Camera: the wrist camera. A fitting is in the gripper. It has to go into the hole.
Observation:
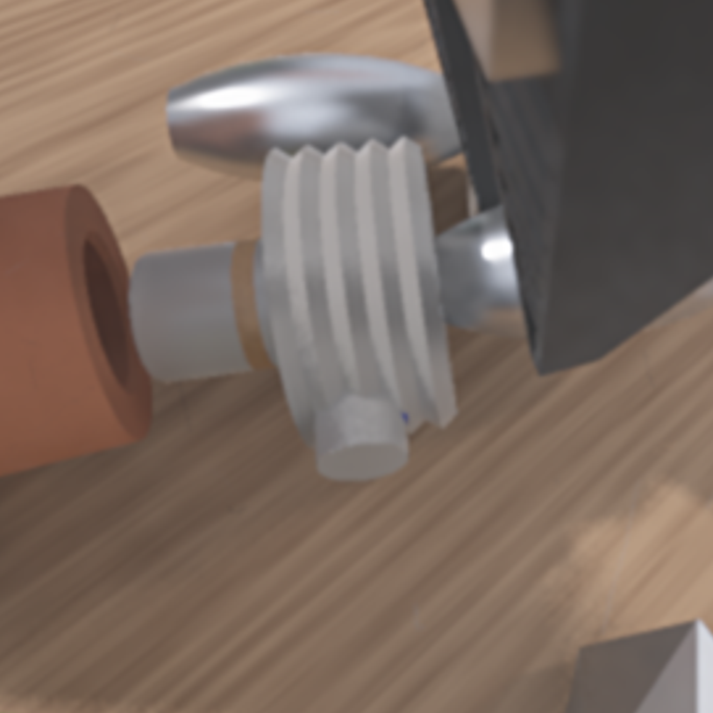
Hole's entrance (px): (113, 312)
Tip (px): (153, 317)
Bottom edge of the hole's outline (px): (131, 386)
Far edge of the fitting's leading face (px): (172, 313)
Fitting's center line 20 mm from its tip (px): (337, 294)
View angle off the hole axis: 79°
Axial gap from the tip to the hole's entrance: 3.8 mm
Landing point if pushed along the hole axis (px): (115, 325)

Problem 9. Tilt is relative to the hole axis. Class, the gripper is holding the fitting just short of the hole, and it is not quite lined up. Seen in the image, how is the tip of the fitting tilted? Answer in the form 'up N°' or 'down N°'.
up 5°

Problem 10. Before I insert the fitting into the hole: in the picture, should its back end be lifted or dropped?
Lifted

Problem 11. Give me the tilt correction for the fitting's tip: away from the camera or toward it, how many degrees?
Toward the camera, 8°

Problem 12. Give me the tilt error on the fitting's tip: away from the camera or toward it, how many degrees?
Away from the camera, 8°

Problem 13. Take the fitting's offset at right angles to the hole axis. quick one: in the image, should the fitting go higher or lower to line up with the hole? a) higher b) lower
a

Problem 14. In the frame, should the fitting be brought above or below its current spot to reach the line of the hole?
Above
